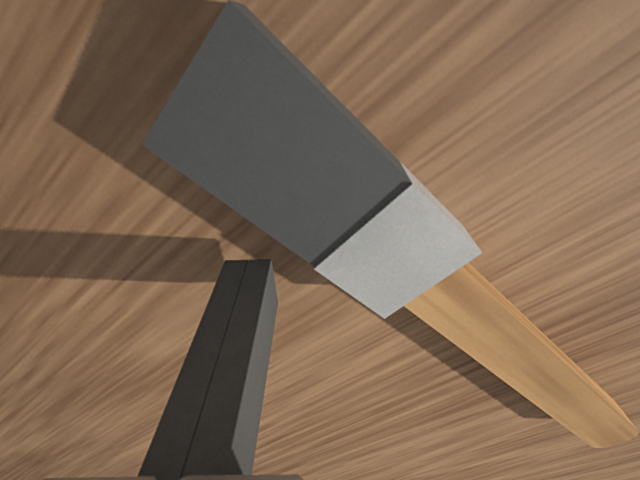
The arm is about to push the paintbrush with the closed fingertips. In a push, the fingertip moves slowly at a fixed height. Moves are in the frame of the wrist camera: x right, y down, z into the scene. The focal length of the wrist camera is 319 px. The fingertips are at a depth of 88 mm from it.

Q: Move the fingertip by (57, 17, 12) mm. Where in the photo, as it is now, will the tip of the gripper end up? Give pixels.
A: (442, 331)

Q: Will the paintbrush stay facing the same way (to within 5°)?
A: Yes.
